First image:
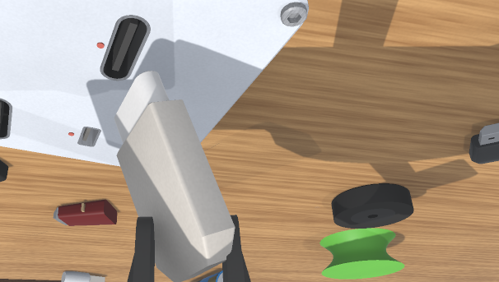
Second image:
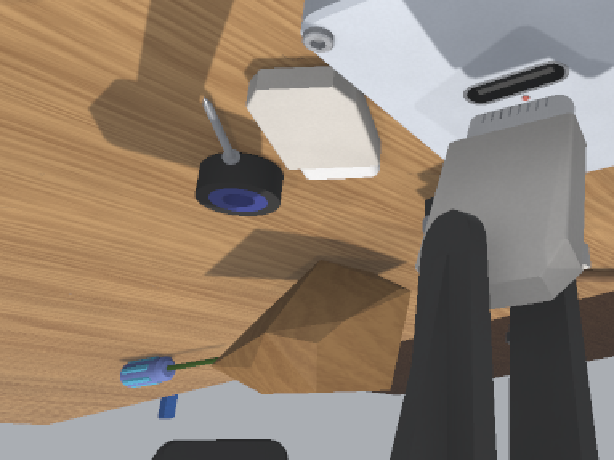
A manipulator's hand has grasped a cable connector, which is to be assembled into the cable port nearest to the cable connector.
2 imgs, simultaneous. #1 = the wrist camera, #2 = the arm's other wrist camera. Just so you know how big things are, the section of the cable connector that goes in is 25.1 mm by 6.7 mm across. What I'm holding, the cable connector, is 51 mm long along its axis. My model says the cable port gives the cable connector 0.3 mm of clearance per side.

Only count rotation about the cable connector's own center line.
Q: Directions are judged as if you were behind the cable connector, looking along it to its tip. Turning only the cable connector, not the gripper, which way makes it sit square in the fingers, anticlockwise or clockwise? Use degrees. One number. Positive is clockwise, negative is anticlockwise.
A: -27
